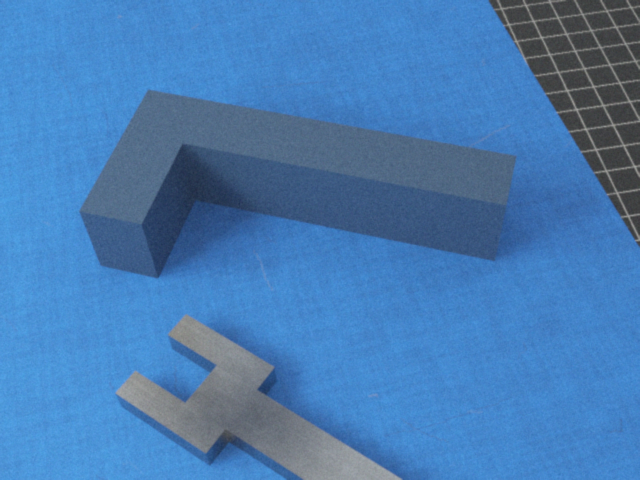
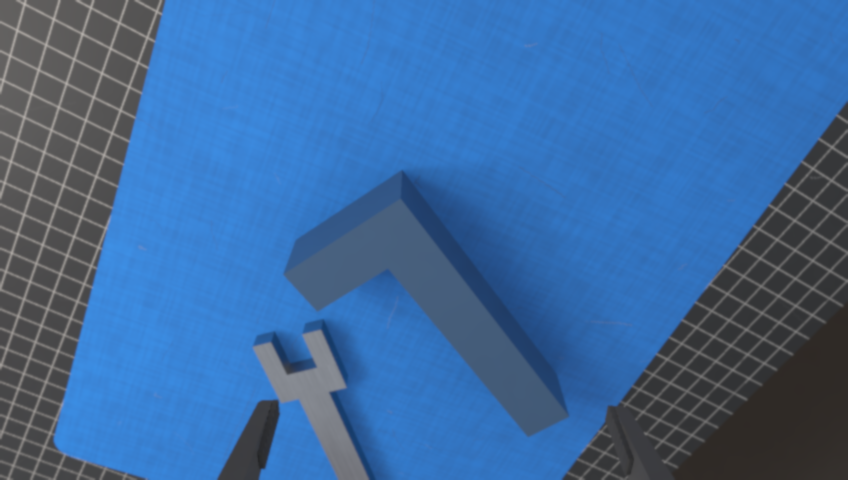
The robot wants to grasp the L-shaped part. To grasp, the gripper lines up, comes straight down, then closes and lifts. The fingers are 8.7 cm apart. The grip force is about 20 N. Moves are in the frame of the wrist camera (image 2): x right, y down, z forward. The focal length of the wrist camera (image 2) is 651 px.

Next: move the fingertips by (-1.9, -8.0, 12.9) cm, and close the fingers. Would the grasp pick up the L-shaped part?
No
